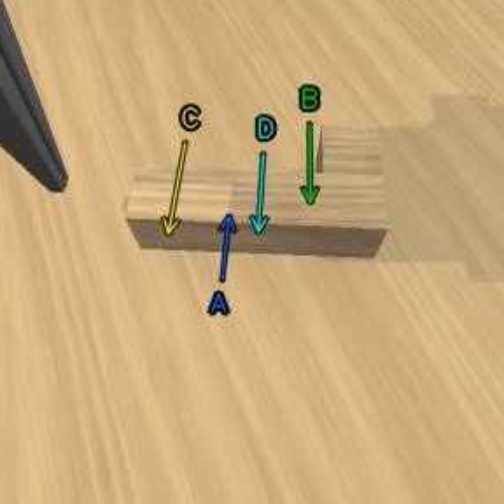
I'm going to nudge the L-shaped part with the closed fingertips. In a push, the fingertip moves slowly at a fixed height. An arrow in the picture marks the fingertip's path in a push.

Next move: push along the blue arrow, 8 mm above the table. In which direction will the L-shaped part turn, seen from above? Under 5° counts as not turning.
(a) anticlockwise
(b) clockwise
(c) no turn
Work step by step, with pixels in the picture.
The push goes from (222, 280) to (229, 216).
In the picture, it goes mostly up.
The center of mass is at (278, 203). Projected to the push's height, it's at (278, 210).
The push's line passes left of the center of mass.
Pushing up, left of the center of mass, turns it clockwise.
Answer: b
